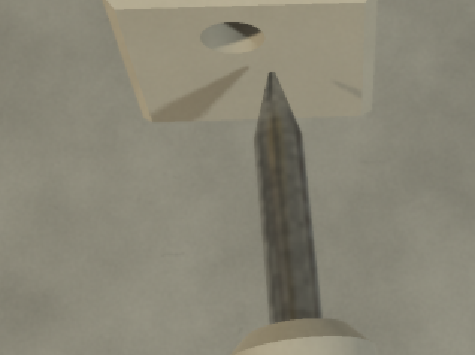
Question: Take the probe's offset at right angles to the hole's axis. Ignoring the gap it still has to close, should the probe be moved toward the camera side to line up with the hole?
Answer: Yes
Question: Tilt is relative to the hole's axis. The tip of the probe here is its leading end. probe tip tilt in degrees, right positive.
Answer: -5
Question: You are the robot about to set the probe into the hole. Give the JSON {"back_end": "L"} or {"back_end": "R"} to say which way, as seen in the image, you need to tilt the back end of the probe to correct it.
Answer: {"back_end": "L"}
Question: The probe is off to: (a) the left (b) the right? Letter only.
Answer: b
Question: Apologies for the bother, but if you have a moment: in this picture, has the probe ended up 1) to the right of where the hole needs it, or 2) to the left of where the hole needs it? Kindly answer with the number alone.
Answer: 1
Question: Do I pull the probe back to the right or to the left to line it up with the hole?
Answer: left
